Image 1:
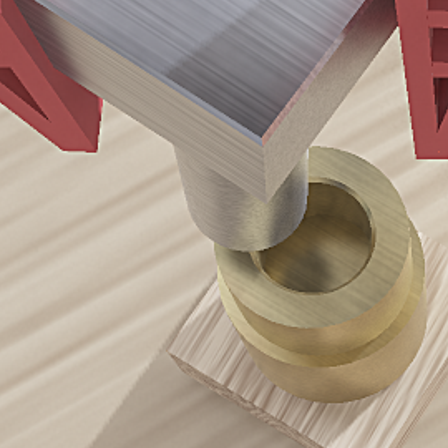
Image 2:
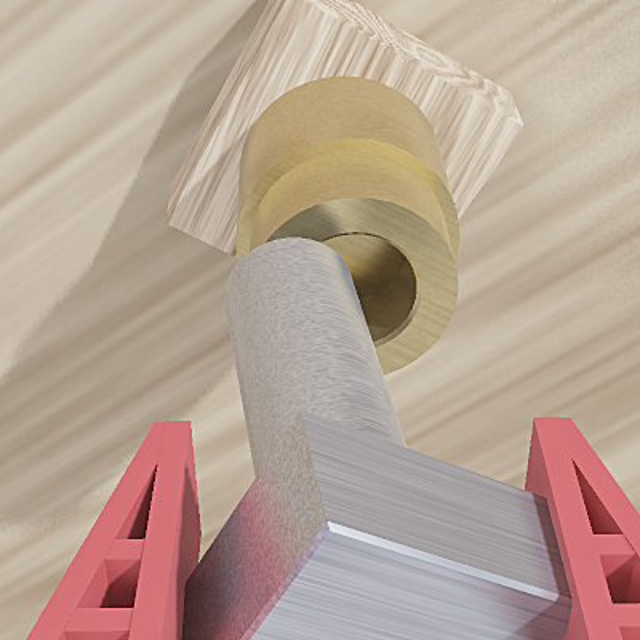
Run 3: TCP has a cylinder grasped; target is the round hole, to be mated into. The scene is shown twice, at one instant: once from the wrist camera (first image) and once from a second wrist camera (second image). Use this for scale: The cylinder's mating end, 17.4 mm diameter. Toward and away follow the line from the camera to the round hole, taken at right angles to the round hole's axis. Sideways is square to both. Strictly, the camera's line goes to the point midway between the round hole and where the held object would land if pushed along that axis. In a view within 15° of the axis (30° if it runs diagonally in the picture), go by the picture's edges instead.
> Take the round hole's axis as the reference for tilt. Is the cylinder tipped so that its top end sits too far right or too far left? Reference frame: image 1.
right

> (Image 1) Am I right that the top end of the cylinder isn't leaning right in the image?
No

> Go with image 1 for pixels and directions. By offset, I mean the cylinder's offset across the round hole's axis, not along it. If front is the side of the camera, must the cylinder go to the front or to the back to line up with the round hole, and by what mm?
To the front, 7 mm.

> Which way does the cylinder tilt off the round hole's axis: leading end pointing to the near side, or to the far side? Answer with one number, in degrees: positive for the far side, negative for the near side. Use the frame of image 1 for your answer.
+5

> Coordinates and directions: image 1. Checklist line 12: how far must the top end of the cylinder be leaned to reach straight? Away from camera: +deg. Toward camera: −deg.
5°

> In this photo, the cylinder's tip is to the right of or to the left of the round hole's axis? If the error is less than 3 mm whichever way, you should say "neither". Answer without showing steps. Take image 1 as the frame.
Left

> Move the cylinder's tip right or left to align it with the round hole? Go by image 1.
Right
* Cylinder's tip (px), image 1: (247, 194)
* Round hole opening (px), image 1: (312, 235)
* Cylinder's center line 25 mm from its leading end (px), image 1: (239, 123)
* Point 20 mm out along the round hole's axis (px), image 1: (296, 179)
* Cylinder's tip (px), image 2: (288, 294)
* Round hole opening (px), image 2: (353, 294)
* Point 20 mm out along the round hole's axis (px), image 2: (362, 375)
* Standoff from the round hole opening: 6 mm
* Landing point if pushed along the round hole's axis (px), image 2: (288, 272)
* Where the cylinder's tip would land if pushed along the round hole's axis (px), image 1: (253, 210)
